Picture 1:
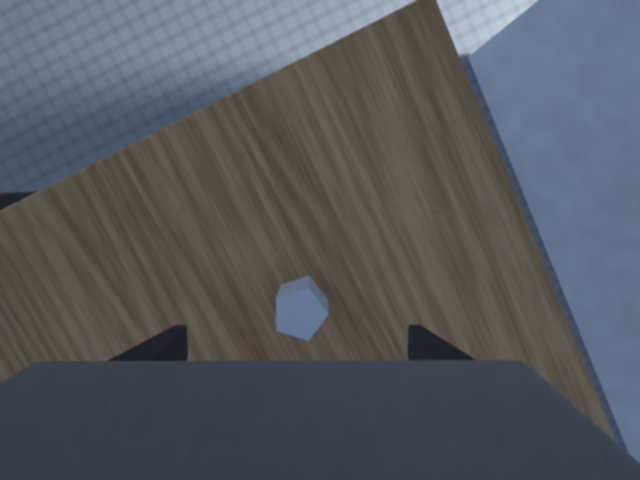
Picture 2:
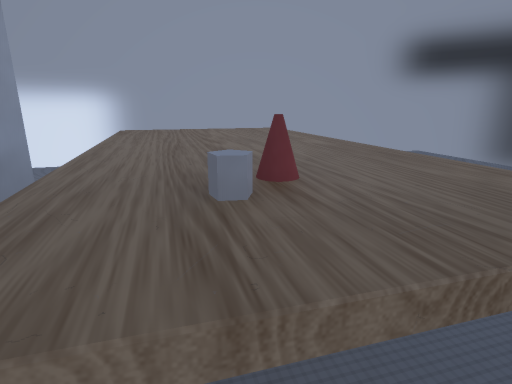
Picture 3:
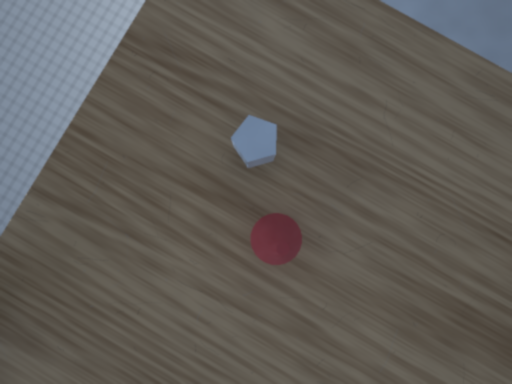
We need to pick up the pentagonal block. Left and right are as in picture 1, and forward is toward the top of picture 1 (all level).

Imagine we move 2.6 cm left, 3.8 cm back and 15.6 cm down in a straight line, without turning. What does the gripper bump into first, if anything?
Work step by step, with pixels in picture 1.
Path of the gripper's tip: [297, 340] to [274, 309]
Height above the table: 21.0 cm to 5.3 cm
Nothing is in the way.
Answer: Nothing
